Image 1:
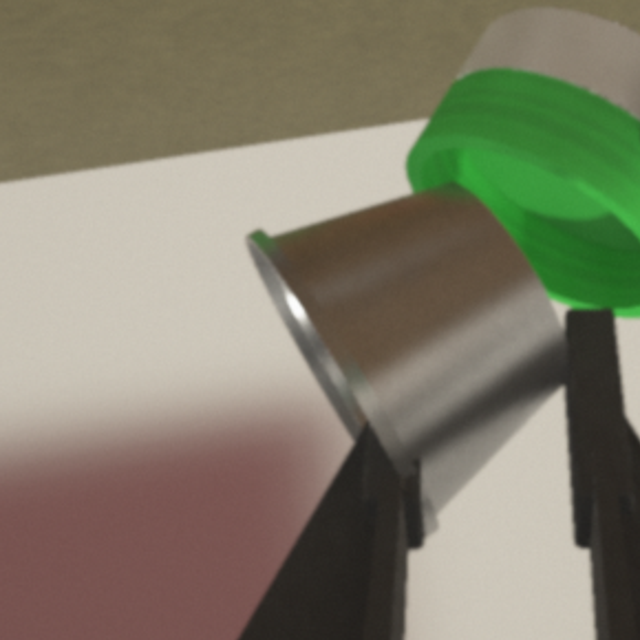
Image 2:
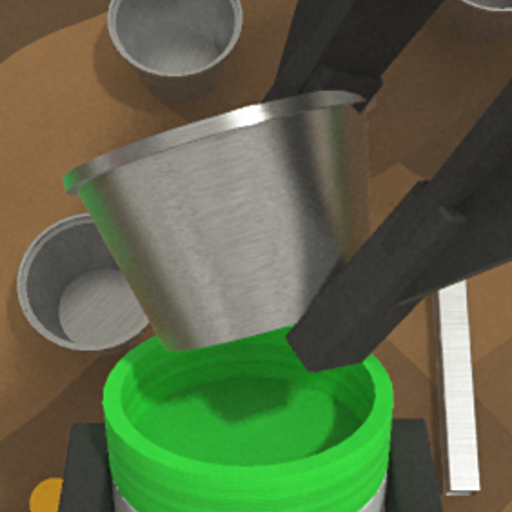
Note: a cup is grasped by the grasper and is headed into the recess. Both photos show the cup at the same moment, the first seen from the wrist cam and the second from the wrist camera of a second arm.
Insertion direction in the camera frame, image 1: [0.47, -0.80, 0.38]
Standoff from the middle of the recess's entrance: 11 mm
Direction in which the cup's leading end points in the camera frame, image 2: [0.27, 0.95, 0.13]
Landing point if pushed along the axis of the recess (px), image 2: (268, 379)
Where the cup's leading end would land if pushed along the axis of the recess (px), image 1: (539, 221)
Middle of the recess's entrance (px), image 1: (537, 232)
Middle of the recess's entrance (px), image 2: (247, 386)
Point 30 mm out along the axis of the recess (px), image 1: (438, 409)
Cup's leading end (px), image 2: (268, 319)
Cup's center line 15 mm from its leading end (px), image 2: (241, 222)
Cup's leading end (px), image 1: (504, 282)
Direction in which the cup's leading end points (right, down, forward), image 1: [0.83, -0.49, 0.25]
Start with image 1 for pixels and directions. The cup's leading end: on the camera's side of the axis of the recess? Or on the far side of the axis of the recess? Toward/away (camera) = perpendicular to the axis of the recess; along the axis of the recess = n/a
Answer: Camera's side
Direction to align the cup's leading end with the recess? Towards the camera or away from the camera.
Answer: Away
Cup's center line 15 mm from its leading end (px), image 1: (413, 338)
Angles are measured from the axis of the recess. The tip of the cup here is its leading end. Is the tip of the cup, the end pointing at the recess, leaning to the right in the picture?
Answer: Yes
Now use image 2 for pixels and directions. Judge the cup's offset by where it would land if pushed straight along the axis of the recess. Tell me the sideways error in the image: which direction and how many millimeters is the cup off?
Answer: Right, 3 mm
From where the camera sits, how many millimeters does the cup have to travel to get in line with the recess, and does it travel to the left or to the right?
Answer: 3 mm, to the left
